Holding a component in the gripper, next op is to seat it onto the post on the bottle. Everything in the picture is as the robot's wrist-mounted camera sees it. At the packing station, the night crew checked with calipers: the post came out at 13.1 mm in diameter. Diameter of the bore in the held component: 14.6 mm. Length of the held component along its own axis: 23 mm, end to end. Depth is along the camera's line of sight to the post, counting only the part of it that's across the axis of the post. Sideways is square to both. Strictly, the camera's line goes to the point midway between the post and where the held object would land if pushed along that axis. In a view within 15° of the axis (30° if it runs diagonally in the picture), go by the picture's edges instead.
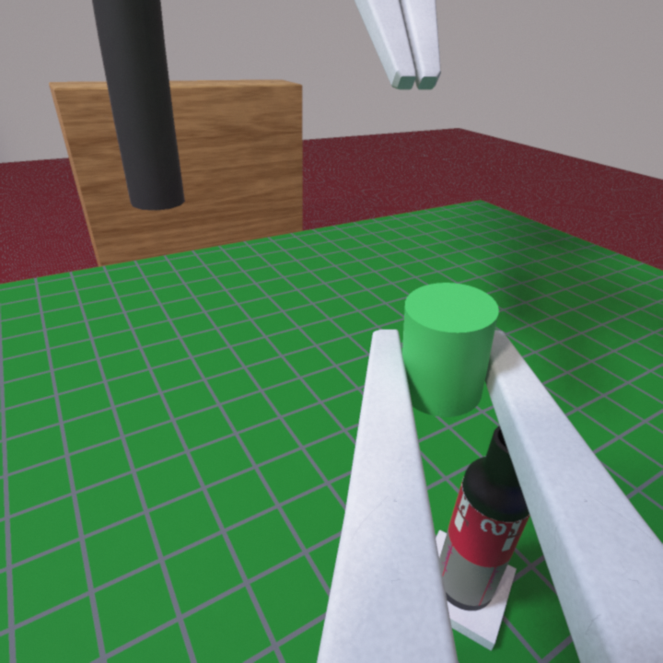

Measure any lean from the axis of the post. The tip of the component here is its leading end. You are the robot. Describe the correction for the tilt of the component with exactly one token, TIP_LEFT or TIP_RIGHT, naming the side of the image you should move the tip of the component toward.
TIP_LEFT
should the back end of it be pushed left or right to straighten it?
right
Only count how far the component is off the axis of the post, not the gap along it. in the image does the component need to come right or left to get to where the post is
right
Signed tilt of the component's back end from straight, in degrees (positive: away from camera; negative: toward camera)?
-5°
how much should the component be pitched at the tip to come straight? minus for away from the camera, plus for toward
+5°
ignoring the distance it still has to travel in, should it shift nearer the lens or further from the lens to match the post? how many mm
further from the lens, 22 mm
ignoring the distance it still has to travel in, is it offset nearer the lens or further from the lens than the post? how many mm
nearer the lens, 22 mm
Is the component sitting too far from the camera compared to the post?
No
